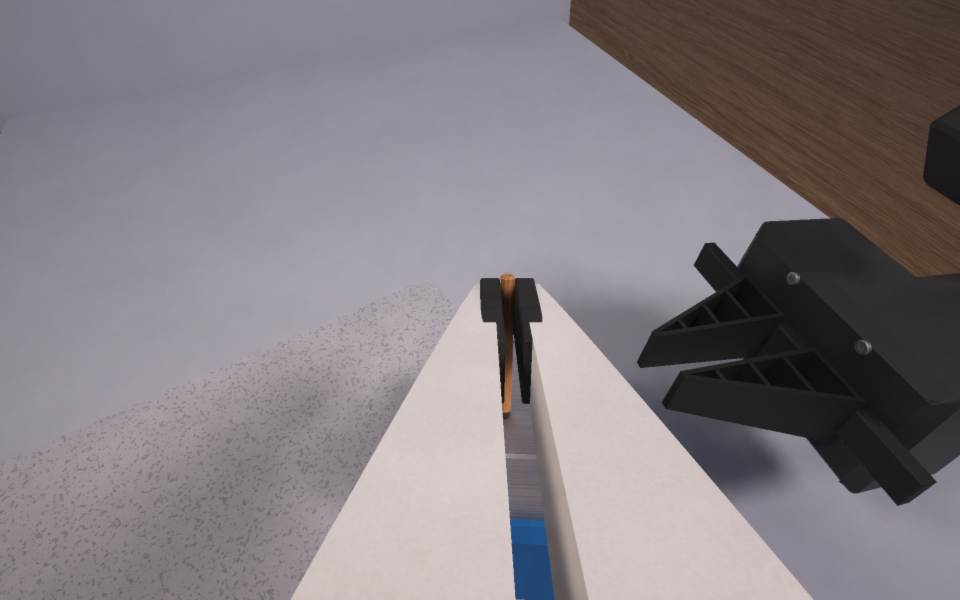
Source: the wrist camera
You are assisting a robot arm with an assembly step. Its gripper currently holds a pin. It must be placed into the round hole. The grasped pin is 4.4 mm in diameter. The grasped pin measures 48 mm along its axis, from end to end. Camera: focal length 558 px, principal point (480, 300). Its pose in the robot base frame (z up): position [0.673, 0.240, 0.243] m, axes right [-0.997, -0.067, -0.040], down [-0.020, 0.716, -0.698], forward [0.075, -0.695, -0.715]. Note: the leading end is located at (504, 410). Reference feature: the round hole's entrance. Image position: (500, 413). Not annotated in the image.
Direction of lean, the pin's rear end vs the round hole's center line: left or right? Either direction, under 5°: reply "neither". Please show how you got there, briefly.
Leading end at (504, 410)
30 mm back along its center line: (506, 330)
If it were straight, that would be at (505, 332)
The difference has a component of 1.2 px right
At about 3.2 px/mm, that's 1.2 / 3.2 = 0.4 mm
Its rear end leans asin(0.4 / 30) = 1° that way, so its leading end points left
Final answer: neither
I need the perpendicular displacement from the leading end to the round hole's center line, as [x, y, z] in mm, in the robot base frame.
[1.3, 0.2, 0.1]
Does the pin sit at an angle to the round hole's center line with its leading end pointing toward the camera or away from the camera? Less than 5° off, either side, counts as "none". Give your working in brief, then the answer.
If it were straight, the pin would be seen about 53° from end-on
It's seen about 55° from end-on
Its rear end leans 55 - 53 = 2° away from the camera, so its leading end points toward the camera
Final answer: none
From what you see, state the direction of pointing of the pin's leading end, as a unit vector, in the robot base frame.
[0.01, 0.38, -0.93]
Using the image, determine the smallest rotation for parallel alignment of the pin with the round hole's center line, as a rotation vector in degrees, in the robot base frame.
[-2, 1, 0]
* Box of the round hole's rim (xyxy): [492, 408, 509, 419]
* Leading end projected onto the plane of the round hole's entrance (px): (504, 413)
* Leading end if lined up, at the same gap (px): (500, 410)
